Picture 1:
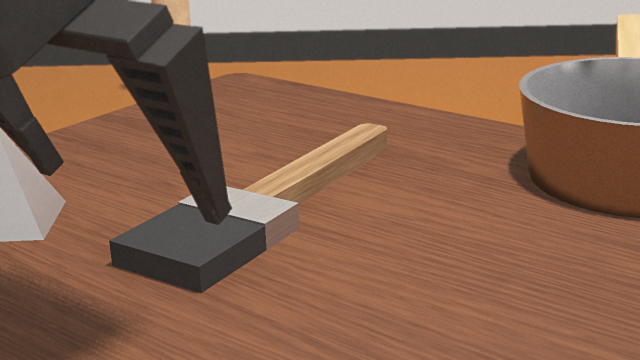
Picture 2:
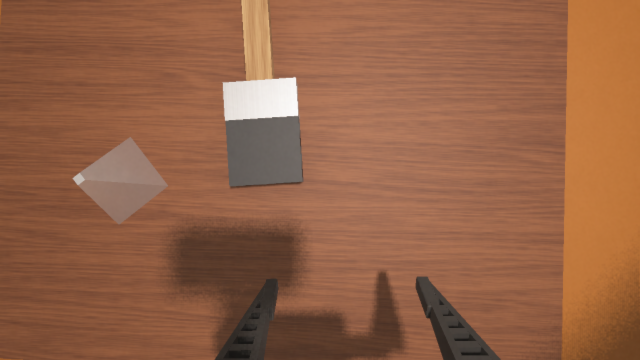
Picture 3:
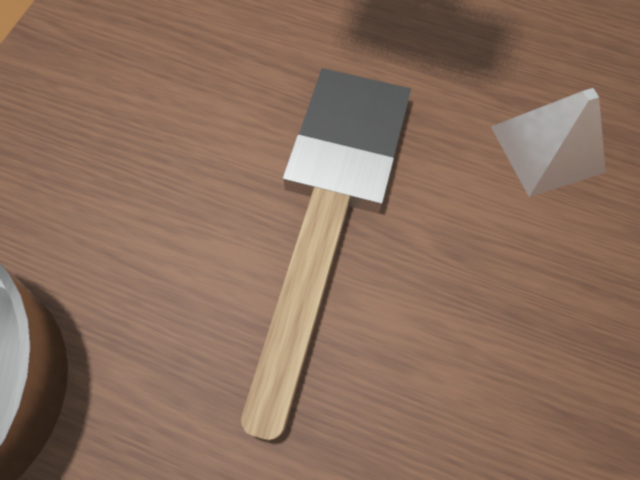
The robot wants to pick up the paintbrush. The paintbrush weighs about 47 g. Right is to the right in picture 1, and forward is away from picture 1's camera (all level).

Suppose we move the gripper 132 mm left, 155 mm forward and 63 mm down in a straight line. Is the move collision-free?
No.
